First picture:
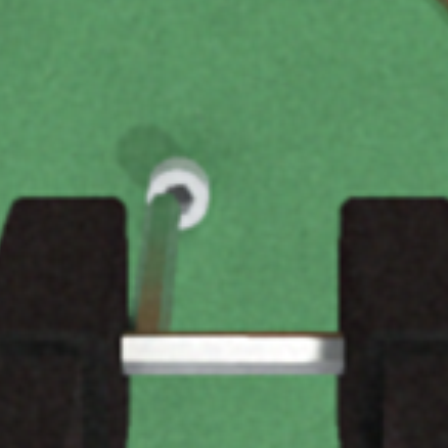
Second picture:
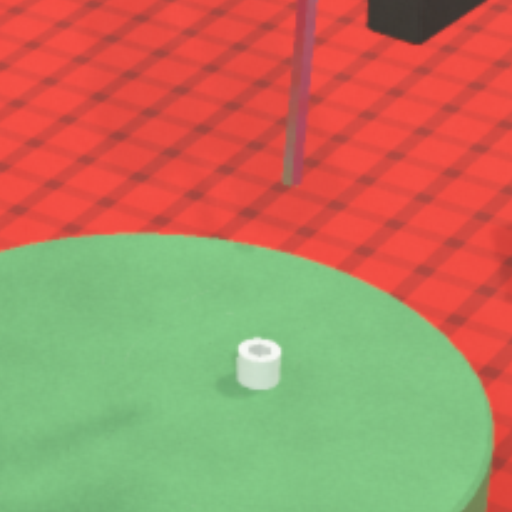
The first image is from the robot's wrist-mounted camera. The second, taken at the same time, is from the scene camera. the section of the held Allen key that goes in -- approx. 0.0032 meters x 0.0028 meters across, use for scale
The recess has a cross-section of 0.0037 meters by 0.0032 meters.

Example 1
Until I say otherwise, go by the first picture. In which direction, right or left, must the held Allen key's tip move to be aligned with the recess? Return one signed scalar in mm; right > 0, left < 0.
1.2
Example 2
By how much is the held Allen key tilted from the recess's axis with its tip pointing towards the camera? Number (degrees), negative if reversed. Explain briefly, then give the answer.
Tip at (163, 207)
30 mm back along its center line: (151, 308)
If it were straight, that would be at (152, 321)
The difference has a component of 13.0 px closer to the camera
At about 12.14 px/mm, that's 13.0 / 12.14 = 1.1 mm
Its tail end leans asin(1.1 / 30) = 2° that way, so its tip points farther from the camera
=> -2
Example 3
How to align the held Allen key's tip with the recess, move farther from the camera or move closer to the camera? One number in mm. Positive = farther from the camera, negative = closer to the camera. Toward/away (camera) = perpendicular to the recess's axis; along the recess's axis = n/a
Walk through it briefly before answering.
The first picture: tip at (163, 207), recess at (177, 199)
The second picture: tip at (291, 182), recess at (259, 350)
Let g be the gap along the axis, d the offset away from the first picture's camera, and s the offset to the right in the first picture
s ≈ -1.2 mm
In the first picture it looks 0.9 mm out along the axis: 0.29 g + 0.96 d + 0.01 s = 0.9
In the second picture it looks 24.5 mm out along the axis: 0.85 g - 0.43 d - 0.32 s = 24.5
Solving: g = 25.0 mm, d = -6.6 mm
=> 6.6
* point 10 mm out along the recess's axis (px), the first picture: (175, 229)
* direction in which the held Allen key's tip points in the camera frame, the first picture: [0.00, -0.24, 0.97]
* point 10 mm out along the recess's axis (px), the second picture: (263, 292)
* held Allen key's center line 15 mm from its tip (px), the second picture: (299, 88)
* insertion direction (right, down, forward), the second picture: [0.02, 0.89, 0.46]
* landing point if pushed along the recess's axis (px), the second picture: (281, 329)
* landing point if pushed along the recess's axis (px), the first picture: (171, 135)
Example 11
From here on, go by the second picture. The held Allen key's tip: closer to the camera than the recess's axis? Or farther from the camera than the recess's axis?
farther
